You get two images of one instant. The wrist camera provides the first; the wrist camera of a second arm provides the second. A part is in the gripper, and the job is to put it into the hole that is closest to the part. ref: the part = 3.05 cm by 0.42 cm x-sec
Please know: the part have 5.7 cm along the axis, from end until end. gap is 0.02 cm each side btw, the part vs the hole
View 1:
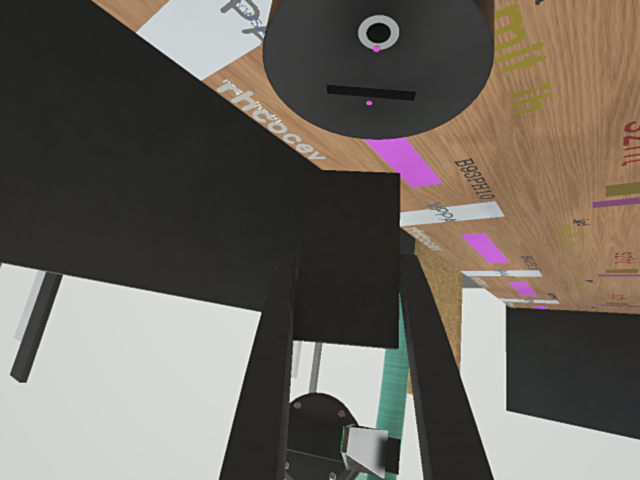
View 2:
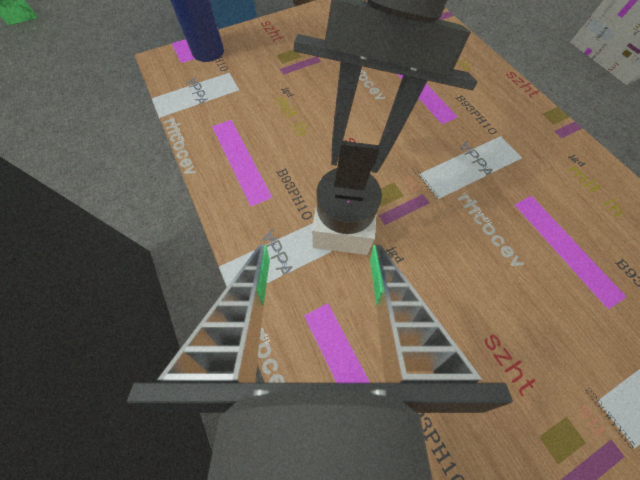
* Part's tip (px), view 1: x=354, y=174
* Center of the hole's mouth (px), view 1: x=370, y=92
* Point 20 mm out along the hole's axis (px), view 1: x=364, y=143
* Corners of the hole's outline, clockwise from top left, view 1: x=326, y=84, x=416, y=91, x=413, y=100, x=326, y=93
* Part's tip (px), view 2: x=349, y=187
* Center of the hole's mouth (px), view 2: x=348, y=197
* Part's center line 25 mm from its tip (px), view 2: x=353, y=170
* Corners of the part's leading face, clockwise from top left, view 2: x=334, y=183, x=364, y=187, x=364, y=190, x=333, y=187
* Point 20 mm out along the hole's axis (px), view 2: x=350, y=187
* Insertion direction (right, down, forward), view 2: [-0.01, 0.39, 0.92]
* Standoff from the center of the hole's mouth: 28.9 mm
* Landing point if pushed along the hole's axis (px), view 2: x=346, y=201
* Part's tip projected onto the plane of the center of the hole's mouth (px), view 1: x=363, y=102

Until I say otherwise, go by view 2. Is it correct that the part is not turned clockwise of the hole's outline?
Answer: Yes

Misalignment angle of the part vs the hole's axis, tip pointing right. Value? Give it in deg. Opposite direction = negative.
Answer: -3

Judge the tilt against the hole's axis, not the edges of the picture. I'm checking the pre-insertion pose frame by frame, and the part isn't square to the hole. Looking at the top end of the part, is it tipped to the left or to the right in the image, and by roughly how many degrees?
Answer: To the right, about 3°

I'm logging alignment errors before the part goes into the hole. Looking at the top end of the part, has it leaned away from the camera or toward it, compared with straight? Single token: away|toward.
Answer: away

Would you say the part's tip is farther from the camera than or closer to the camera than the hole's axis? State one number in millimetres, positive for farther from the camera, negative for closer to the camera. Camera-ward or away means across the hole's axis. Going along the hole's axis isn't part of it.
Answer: -5.7

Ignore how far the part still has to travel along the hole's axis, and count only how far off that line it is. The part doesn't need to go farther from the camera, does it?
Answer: Yes, it does.
